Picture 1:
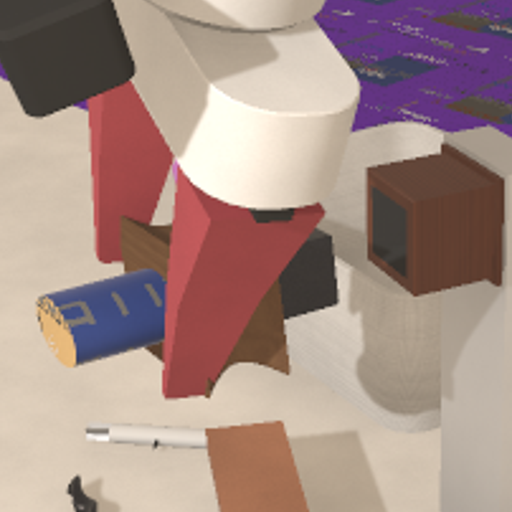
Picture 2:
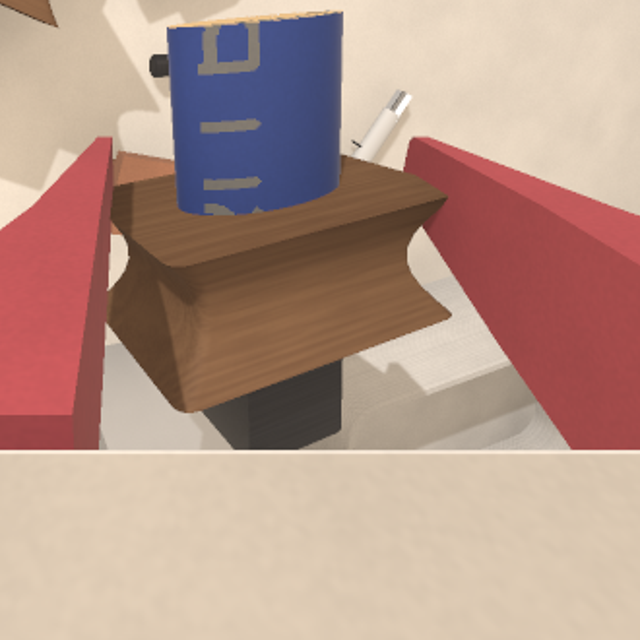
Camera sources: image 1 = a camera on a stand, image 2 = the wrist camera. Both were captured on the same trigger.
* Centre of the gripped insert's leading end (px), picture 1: [319, 260]
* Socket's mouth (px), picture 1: [389, 231]
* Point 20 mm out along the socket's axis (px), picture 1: [327, 245]
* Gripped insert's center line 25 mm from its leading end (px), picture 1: [241, 281]
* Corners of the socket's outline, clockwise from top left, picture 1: [371, 185], [406, 210], [407, 279], [372, 252]
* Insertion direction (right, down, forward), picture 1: [0.89, -0.21, 0.40]
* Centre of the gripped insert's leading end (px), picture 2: [264, 419]
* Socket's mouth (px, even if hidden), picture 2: [261, 526]
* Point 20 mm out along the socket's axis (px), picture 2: [263, 447]
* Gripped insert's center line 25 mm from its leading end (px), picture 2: [262, 311]
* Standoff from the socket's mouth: 21.3 mm
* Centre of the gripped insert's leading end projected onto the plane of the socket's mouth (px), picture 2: [261, 500]
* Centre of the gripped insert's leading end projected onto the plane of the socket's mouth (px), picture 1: [384, 245]

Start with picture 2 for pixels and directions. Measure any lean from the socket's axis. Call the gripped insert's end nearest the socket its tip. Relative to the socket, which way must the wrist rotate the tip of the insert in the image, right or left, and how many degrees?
Left, 2 degrees

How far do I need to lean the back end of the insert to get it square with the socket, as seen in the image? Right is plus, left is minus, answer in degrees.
2°

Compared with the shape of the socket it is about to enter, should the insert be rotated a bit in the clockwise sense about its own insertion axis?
Yes

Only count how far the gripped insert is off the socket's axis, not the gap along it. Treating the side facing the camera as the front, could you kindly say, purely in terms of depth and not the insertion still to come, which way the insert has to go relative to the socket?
Toward the front

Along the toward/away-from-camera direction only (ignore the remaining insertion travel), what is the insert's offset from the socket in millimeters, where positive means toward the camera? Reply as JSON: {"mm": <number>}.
{"mm": -6.6}

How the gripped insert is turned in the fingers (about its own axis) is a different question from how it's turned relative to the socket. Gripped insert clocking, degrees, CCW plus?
+23°

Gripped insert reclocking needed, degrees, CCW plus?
-23°

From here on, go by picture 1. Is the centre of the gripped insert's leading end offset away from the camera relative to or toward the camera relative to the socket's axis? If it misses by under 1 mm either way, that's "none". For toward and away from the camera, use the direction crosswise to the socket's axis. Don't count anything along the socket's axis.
Away

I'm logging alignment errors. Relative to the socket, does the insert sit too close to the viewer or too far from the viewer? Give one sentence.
It sits too far from the viewer.
